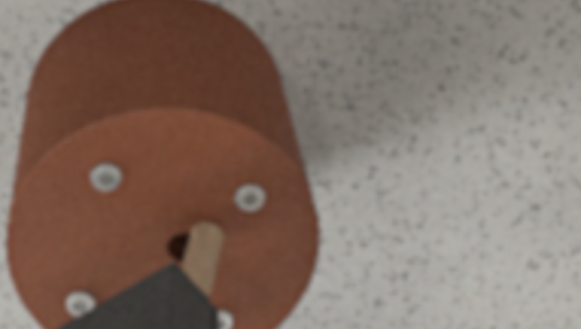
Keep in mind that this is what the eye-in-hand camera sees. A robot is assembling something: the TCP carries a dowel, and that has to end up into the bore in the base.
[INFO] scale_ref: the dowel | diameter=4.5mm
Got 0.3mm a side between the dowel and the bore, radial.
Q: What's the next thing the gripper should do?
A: Swing the dowel's rear end 16° right and 13° closer to the camera, pivoting on its tip. Shift the dowel 3.8 mm left and 2.6 mm farther from the camera. Then guide it straight in.
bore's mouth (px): (183, 247)
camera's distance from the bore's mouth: 17.4 cm
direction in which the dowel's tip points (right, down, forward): [0.21, -0.57, 0.79]

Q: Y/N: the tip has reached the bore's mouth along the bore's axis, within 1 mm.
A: yes
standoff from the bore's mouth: 0.8 mm
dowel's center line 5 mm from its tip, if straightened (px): (210, 253)
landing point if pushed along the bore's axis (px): (207, 229)
